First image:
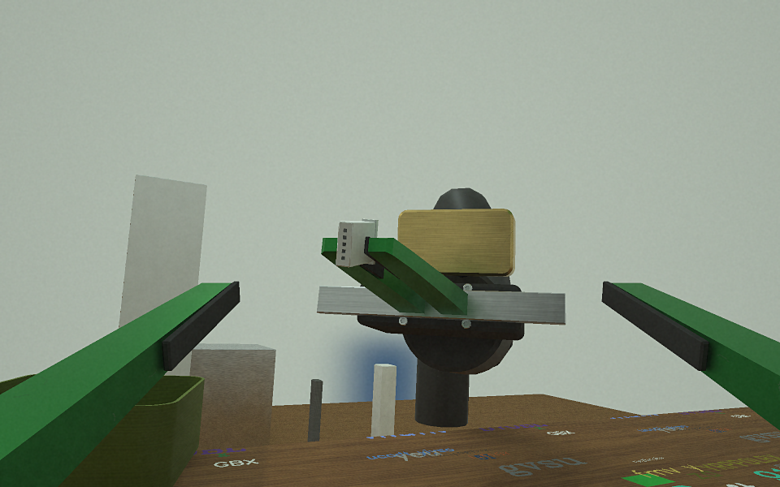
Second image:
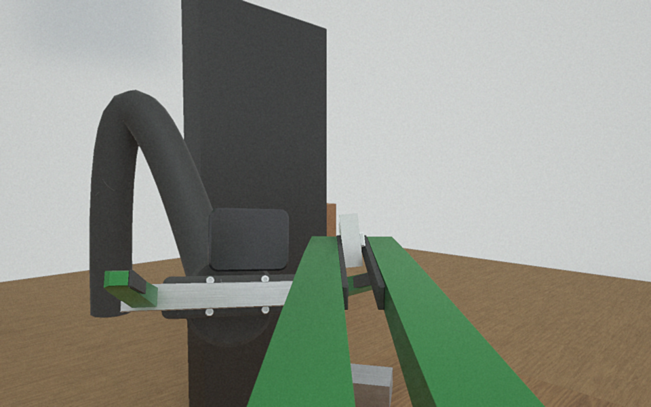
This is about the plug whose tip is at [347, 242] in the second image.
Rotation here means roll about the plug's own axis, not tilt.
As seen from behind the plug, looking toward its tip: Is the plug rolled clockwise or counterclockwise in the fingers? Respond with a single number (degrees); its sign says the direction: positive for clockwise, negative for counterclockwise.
-5.2
